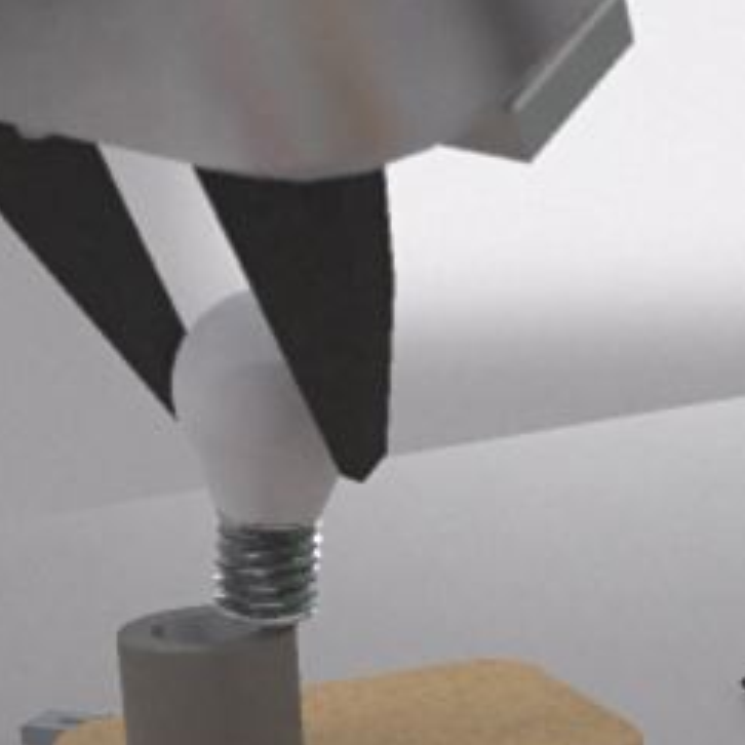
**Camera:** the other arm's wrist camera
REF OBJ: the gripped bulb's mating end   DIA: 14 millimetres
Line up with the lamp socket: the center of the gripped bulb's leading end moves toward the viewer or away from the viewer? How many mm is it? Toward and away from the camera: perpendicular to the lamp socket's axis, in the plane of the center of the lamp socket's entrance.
1 mm away
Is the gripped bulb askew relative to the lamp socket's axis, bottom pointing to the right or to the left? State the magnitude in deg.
6° left
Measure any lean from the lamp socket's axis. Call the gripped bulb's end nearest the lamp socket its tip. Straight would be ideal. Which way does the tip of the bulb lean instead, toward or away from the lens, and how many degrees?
Away from the lens, 6°
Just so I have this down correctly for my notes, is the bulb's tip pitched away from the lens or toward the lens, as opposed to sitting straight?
Away
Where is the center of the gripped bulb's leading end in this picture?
[264, 608]
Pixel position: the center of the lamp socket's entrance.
[206, 627]
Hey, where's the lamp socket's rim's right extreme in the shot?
[262, 623]
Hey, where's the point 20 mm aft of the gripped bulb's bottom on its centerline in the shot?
[270, 462]
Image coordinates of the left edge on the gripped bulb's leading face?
[213, 607]
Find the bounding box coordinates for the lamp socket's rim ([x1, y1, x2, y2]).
[151, 613, 261, 643]
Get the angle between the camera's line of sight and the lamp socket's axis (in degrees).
75
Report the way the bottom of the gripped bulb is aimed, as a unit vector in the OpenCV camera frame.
[-0.08, 0.93, 0.36]
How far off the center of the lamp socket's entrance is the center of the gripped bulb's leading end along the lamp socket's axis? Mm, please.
2 mm
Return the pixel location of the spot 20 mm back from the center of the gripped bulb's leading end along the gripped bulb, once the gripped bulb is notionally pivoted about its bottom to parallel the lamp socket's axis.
[254, 459]
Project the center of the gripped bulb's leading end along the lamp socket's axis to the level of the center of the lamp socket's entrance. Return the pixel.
[265, 625]
